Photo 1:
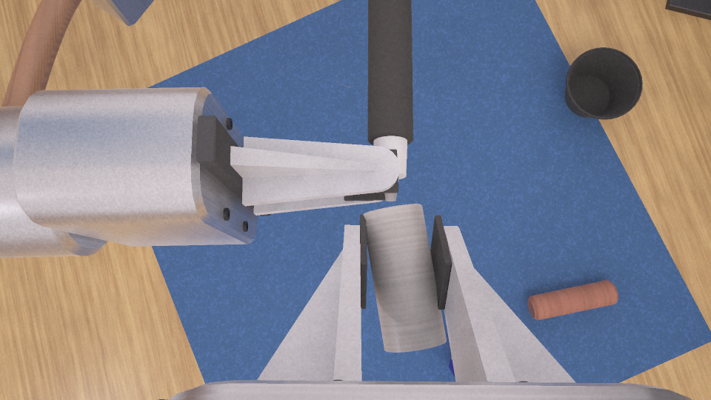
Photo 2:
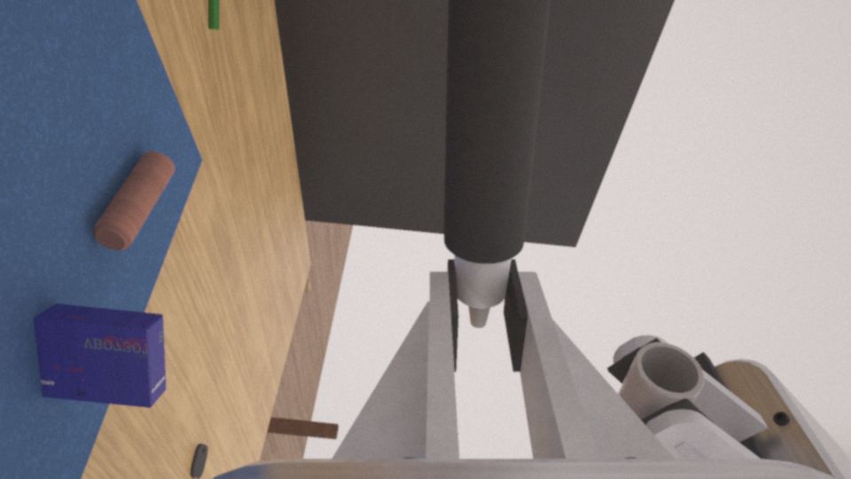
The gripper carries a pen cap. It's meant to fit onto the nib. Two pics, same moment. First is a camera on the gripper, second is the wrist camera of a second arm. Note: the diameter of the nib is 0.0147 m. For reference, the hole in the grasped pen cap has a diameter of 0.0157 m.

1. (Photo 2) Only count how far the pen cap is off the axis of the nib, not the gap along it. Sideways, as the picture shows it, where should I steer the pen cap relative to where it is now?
Further left

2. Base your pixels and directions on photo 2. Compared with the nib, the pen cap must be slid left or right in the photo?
Left

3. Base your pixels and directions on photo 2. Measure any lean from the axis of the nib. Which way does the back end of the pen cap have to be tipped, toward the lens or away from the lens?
Toward the lens

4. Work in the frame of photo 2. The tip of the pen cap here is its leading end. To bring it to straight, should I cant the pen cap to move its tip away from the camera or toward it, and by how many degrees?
Tip away from the camera, 8°

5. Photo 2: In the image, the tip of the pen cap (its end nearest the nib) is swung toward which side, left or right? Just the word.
right

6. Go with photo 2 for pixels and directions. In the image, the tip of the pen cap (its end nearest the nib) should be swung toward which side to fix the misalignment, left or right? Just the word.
left
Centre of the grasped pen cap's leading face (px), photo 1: x=391, y=209
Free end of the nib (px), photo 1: x=390, y=200
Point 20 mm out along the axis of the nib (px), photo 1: x=391, y=247
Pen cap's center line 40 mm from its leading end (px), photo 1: x=414, y=340
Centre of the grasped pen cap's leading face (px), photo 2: x=669, y=368
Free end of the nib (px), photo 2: x=478, y=322
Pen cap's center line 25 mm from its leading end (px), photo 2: x=643, y=416
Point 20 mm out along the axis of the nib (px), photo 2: x=475, y=375
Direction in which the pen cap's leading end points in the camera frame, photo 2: [0.05, -0.74, -0.67]
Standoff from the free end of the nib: 13.5 mm
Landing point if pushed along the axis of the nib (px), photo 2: x=681, y=332
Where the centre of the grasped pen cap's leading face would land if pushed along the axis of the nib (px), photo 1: x=391, y=167
